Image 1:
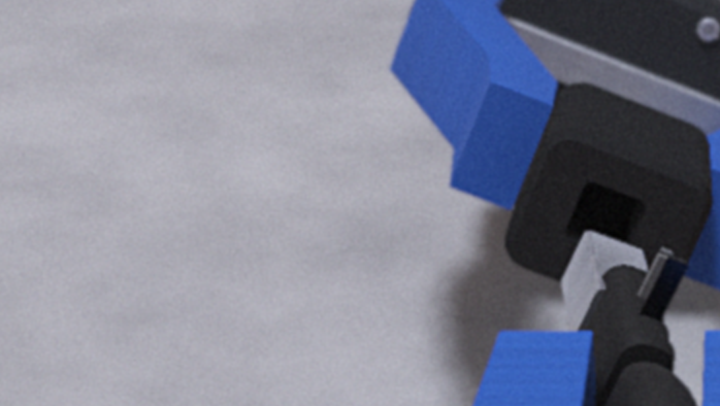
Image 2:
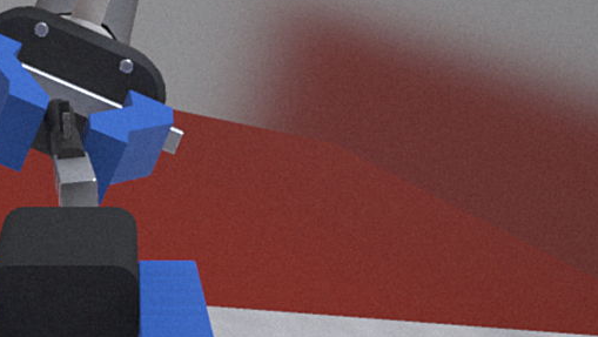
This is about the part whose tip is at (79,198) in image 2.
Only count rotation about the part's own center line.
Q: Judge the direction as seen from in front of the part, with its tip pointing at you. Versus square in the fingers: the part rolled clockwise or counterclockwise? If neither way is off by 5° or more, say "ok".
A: Counterclockwise
